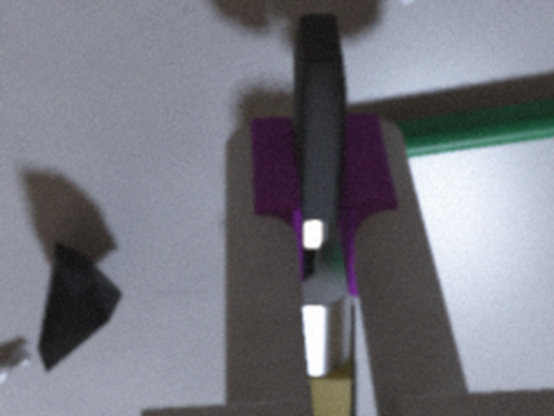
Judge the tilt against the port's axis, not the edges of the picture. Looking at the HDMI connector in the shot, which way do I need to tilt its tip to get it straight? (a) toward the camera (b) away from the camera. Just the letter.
a
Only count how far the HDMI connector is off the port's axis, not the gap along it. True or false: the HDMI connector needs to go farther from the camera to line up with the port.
True
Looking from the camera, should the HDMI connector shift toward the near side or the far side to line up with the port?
Far side
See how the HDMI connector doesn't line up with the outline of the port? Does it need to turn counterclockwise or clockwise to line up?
clockwise
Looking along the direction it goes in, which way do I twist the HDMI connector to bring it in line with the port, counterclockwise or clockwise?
Twist it 6.4° clockwise.
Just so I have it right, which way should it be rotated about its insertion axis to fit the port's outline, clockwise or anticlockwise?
Clockwise
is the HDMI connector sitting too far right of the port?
yes
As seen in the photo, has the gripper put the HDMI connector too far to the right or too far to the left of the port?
It has put it too far to the right.
